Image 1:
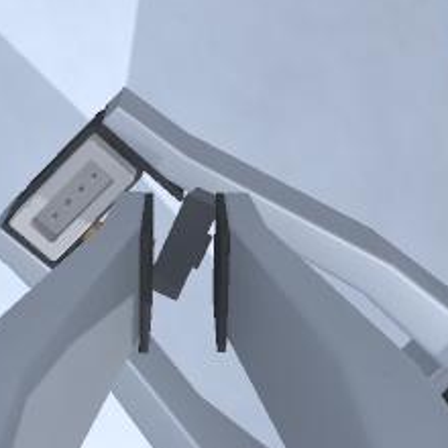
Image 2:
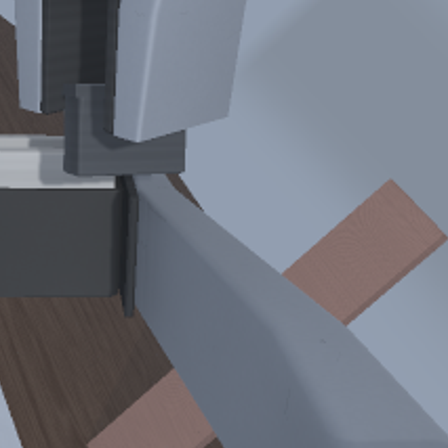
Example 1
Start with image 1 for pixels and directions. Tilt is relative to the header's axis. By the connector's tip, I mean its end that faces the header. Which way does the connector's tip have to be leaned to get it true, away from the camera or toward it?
Toward
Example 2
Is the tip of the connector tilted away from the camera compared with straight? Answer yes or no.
yes
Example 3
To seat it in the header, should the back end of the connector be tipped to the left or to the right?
right
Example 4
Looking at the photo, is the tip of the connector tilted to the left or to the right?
To the right.
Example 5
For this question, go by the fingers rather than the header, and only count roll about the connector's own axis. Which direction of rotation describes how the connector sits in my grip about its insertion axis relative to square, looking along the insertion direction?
Clockwise
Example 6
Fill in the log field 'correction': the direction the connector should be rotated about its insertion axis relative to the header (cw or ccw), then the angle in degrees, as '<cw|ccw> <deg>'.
cw 20
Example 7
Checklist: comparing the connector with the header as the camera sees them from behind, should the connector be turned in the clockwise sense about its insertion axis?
Yes
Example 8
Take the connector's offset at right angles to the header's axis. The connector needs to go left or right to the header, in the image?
Left
